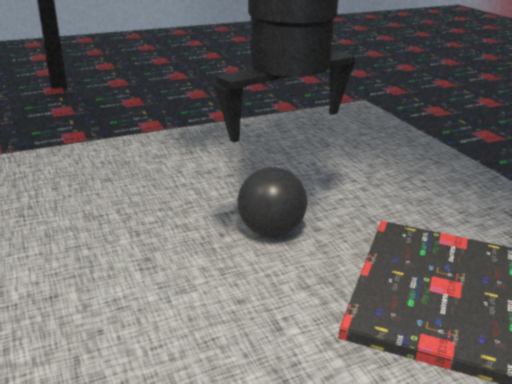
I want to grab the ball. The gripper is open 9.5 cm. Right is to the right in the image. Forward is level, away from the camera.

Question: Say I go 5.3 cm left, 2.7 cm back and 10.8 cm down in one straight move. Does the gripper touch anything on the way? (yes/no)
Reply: yes
